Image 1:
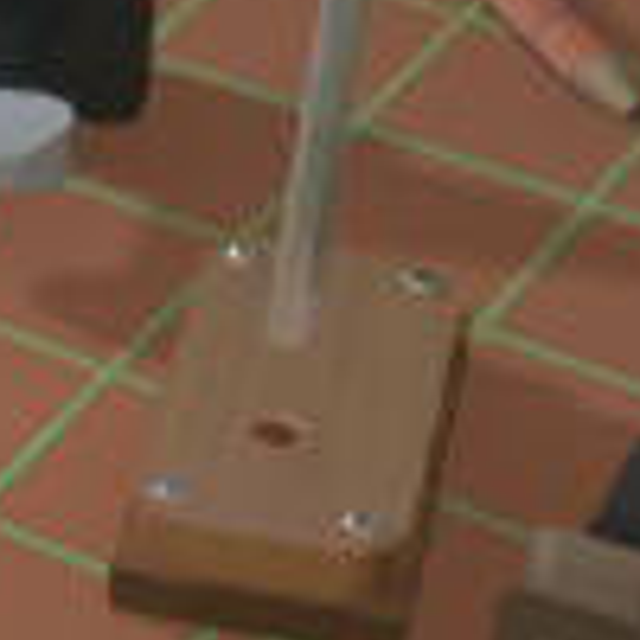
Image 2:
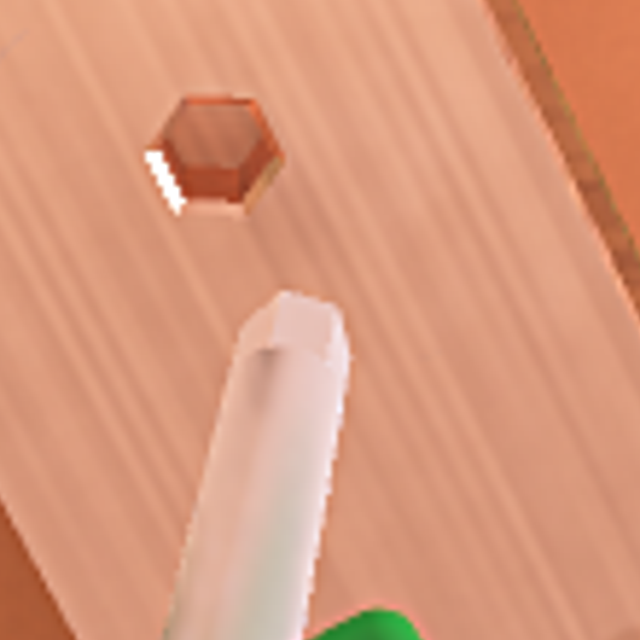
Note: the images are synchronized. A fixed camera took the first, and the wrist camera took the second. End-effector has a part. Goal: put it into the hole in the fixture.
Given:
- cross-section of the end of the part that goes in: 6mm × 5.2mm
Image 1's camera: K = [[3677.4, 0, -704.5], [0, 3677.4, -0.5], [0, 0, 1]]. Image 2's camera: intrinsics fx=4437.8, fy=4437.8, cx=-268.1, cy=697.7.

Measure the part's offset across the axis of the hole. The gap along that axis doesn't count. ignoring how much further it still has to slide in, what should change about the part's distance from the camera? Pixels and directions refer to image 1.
make it closer
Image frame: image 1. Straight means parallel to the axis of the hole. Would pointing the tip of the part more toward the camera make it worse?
No
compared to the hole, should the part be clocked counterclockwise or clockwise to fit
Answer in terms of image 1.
counterclockwise
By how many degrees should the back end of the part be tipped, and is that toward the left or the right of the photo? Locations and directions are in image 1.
4°, toward the left.
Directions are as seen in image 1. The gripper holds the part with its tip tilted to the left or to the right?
The tip is tilted to the left.
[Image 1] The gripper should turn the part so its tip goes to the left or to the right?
So the tip goes to the right.
